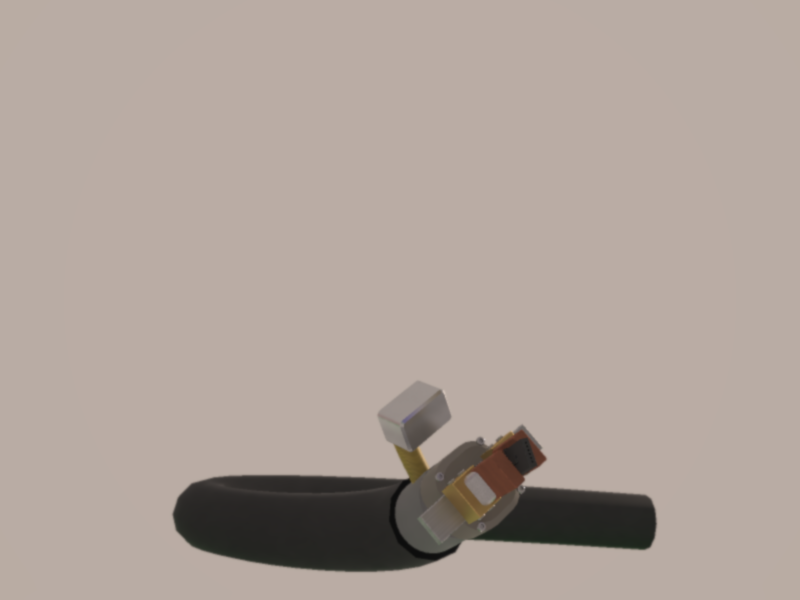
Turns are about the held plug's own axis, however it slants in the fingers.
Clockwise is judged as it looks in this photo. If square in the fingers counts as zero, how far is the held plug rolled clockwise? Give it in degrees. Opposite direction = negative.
26

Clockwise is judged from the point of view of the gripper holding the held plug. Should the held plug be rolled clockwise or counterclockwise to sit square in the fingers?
clockwise

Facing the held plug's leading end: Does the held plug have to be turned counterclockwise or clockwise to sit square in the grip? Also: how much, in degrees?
counterclockwise, 26 degrees

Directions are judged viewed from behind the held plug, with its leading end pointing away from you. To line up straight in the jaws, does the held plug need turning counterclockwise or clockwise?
clockwise
